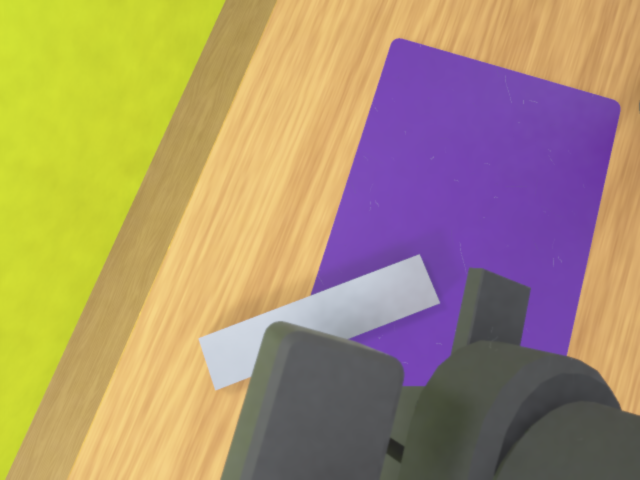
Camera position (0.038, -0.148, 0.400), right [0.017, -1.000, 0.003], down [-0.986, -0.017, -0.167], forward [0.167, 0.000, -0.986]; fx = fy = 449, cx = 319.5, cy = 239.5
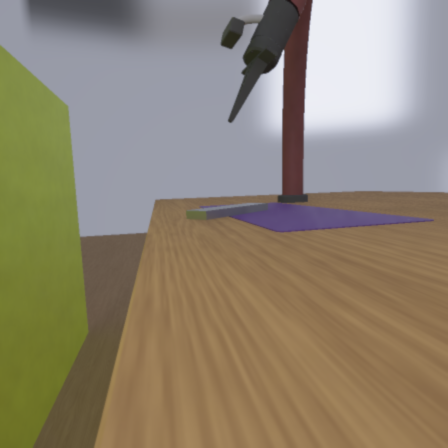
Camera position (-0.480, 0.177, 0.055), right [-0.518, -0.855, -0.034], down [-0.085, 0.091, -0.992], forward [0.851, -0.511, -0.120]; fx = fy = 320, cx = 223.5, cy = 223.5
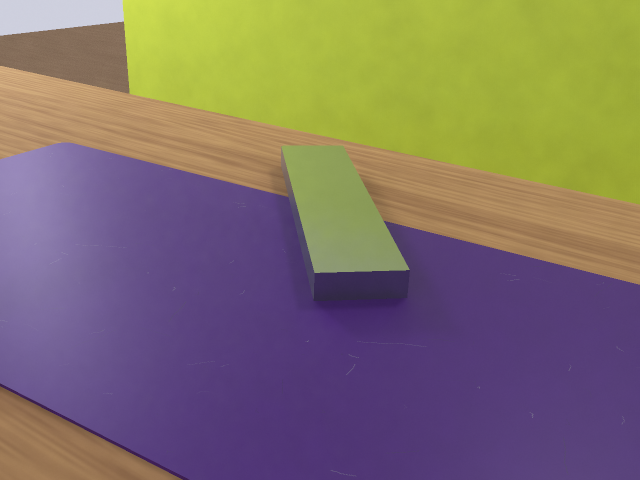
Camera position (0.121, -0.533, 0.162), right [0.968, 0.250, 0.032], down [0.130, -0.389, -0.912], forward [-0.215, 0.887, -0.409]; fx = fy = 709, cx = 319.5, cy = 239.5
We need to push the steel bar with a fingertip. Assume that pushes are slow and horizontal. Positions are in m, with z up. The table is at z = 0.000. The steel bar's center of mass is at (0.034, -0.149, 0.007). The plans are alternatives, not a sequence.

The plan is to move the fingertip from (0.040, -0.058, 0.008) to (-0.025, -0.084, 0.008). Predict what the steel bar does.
It slides, and turns counterclockwise by about 25° (seen from above).

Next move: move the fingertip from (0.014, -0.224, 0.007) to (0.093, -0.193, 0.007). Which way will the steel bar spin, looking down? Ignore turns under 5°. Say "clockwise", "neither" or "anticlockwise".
anticlockwise

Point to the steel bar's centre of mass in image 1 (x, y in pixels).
(320, 320)

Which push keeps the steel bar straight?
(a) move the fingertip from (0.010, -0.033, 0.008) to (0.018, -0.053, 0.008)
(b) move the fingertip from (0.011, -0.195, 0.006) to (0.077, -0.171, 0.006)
(a)

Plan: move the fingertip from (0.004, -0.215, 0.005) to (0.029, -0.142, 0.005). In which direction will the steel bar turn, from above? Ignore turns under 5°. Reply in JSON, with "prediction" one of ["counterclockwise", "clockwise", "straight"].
{"prediction": "straight"}

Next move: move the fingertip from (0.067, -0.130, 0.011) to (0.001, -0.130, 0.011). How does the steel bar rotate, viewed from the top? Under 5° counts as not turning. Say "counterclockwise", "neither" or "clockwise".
counterclockwise
